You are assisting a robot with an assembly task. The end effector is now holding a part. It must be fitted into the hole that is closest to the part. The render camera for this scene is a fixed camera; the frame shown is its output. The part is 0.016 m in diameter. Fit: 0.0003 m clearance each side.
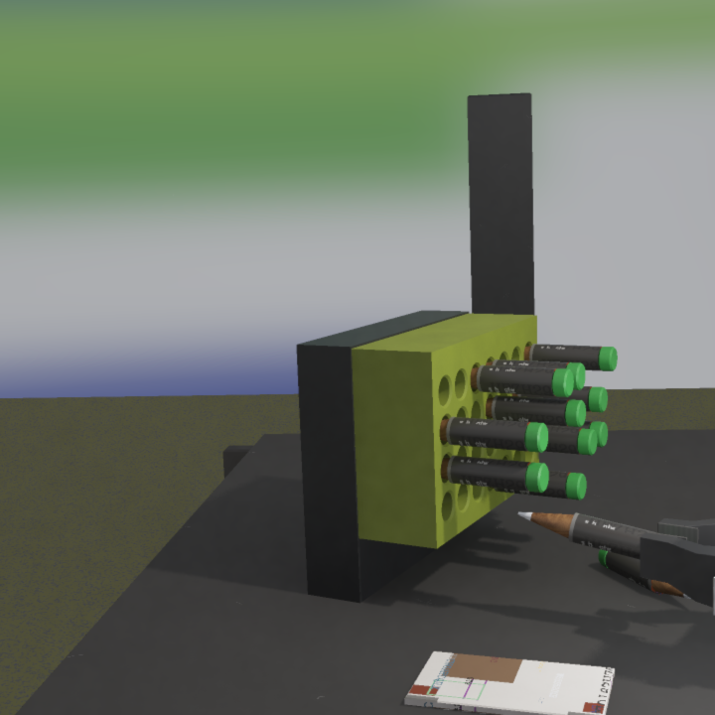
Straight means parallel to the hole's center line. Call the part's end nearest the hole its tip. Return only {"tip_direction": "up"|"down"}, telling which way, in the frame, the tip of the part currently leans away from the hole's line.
{"tip_direction": "up"}

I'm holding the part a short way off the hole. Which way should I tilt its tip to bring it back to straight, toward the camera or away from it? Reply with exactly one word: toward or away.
away
